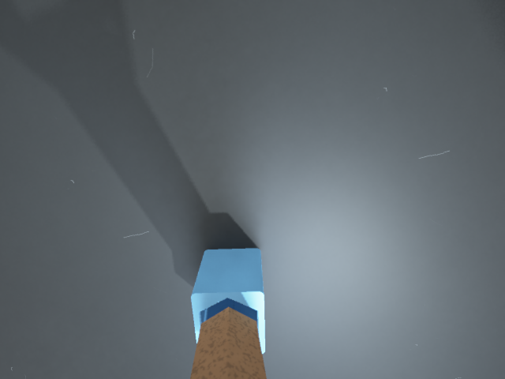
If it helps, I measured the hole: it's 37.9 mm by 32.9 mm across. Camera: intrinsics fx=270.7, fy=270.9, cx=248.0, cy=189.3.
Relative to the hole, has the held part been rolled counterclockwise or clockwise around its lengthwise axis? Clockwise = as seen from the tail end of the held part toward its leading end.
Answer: Clockwise

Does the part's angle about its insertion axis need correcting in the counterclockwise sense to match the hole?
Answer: Yes.

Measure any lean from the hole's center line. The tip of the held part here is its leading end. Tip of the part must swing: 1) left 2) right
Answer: 2

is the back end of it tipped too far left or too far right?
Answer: right

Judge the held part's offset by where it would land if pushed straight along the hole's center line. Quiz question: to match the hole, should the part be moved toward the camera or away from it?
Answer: Toward it

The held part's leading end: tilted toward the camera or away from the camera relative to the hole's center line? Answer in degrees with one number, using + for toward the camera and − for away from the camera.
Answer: -16
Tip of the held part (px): [229, 337]
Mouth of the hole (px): [229, 325]
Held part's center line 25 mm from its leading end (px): [228, 370]
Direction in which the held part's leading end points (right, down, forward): [-0.07, -0.06, 1.00]
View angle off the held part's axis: 32 degrees
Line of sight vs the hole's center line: 45 degrees
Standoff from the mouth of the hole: 7.6 mm
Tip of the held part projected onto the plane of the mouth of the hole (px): [230, 326]
